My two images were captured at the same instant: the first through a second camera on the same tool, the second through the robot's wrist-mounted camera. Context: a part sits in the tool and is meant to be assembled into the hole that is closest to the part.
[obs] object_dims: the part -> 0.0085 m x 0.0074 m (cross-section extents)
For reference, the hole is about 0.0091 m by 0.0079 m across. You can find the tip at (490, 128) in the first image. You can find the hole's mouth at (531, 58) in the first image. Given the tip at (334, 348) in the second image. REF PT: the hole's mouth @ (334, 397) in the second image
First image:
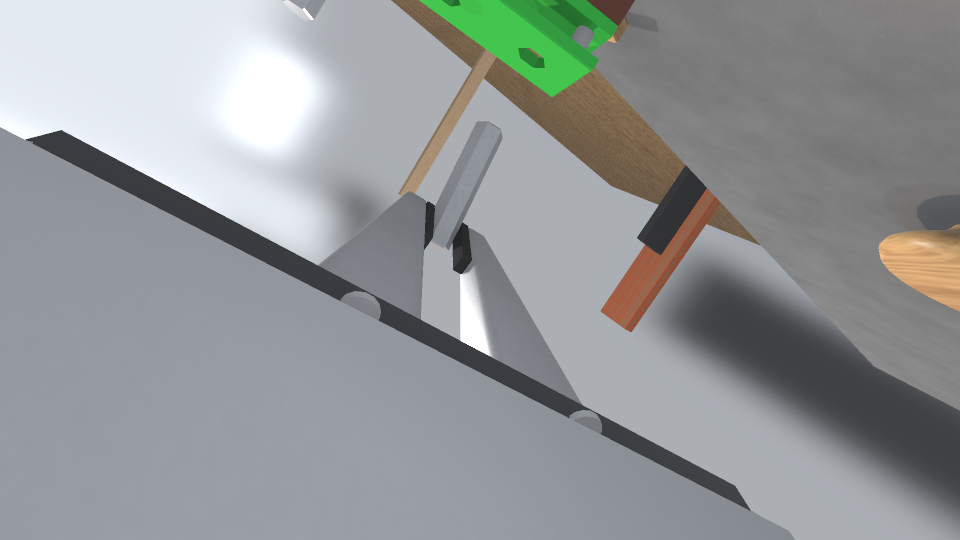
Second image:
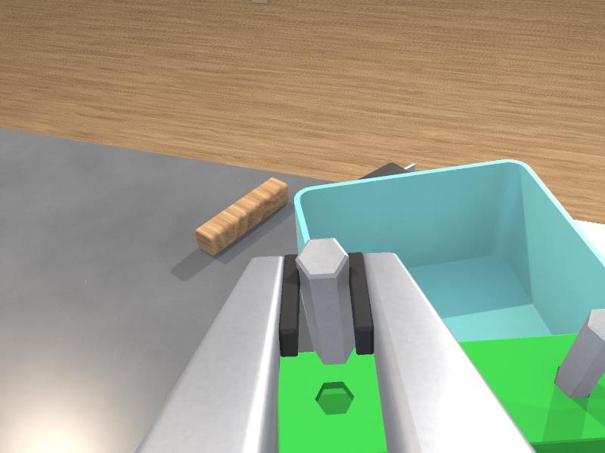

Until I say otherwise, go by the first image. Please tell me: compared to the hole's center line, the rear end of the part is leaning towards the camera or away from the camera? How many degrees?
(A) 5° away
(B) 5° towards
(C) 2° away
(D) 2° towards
B
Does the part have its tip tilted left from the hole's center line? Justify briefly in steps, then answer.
Tip at (490, 128)
30 mm back along its center line: (443, 225)
If it were straight, that would be at (435, 223)
The difference has a component of 7.5 px right
At about 3.77 px/mm, that's 7.5 / 3.77 = 2.0 mm
Its rear end leans asin(2.0 / 30) = 4° that way, so its tip points left
Final answer: Yes
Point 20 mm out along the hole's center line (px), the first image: (495, 120)
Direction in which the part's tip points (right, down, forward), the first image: [0.42, -0.90, 0.13]
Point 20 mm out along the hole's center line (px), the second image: (333, 355)
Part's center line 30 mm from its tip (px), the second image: (324, 274)
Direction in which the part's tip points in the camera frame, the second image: [0.09, 0.57, 0.82]
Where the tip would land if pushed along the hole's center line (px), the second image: (334, 396)
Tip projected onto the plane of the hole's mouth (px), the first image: (531, 58)
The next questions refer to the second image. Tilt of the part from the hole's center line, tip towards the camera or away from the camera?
Away
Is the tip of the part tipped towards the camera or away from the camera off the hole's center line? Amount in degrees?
Away, 6°
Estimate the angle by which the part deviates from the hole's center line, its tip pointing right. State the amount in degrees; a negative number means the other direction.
3
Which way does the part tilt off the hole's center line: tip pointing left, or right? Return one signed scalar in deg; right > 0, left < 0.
3
